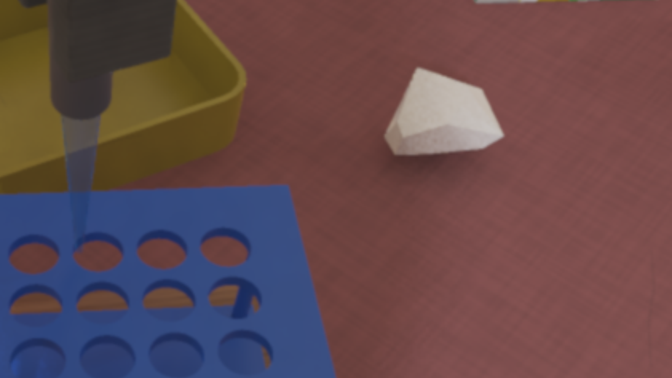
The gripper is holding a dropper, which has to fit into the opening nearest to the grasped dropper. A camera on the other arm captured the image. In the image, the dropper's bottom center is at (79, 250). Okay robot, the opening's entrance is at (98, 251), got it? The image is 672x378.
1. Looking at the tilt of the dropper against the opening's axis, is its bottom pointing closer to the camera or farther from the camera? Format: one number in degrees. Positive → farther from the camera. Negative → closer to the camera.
8

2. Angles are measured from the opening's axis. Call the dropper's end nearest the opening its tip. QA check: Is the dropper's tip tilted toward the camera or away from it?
The tip is tilted 8° away from the camera.

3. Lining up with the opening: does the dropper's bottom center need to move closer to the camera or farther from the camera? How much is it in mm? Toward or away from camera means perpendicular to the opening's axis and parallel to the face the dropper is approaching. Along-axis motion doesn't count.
Farther, 2.7 mm

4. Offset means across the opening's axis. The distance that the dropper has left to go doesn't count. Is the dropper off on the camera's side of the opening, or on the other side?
the camera's side
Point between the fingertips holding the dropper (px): (88, 20)
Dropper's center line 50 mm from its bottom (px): (80, 108)
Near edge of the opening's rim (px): (97, 271)
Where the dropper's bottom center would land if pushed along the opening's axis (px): (78, 259)
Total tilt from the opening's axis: 8°
